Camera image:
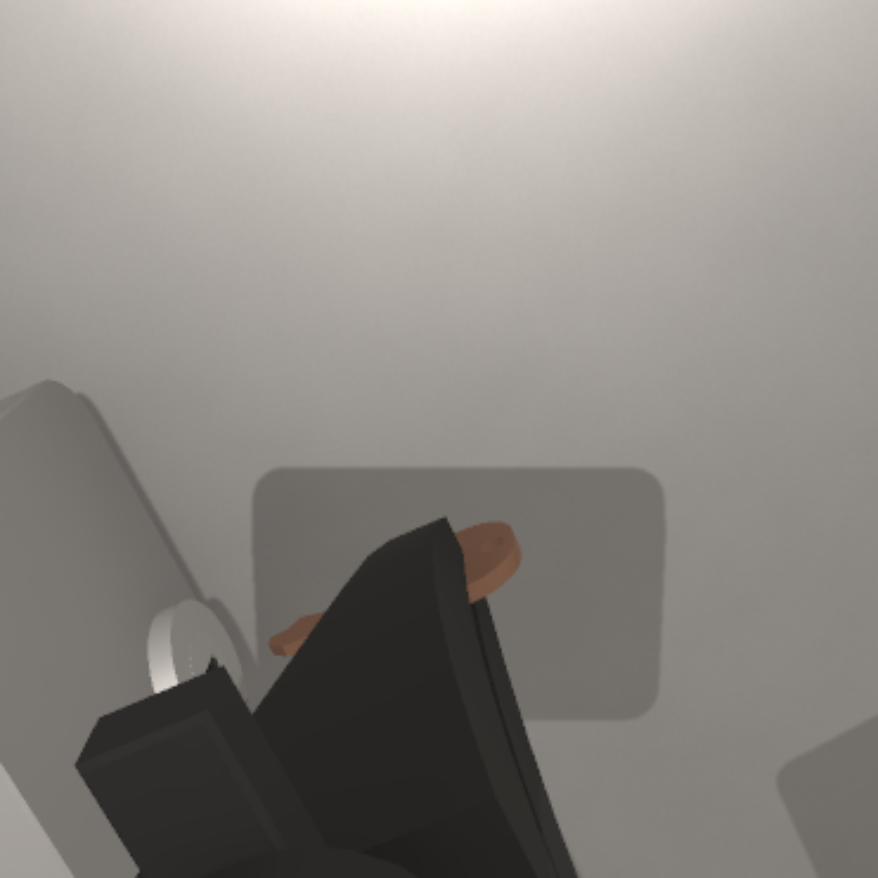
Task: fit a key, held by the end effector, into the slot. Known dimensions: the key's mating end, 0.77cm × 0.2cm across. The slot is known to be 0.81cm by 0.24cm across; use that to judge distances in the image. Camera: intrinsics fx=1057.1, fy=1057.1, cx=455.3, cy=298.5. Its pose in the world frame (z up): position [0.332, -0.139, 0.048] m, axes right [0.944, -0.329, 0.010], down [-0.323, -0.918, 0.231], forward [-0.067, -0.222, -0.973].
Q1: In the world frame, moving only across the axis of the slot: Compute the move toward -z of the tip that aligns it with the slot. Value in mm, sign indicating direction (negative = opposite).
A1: 0.0
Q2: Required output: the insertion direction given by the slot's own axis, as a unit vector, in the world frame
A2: [-1.00, -0.09, 0.00]
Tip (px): (272, 645)
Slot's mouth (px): (211, 672)
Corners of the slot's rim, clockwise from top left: (212, 652), (219, 664), (209, 692), (202, 680)
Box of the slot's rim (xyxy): [202, 652, 219, 692]
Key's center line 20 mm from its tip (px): (381, 599)
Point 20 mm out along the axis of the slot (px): (319, 626)
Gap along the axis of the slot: 11.3 mm
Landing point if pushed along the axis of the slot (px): (210, 671)
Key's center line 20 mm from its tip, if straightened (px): (381, 599)
